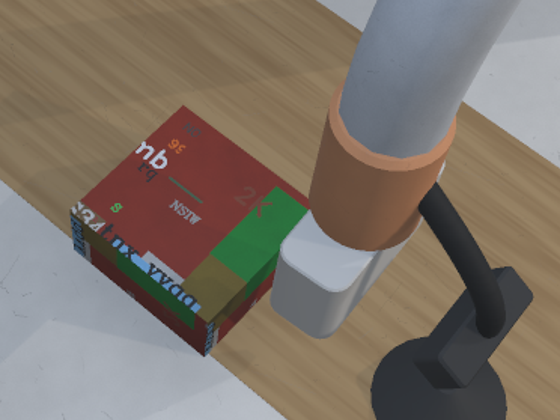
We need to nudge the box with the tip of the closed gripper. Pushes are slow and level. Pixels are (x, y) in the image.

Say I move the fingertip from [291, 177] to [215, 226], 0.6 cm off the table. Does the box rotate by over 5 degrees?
No.
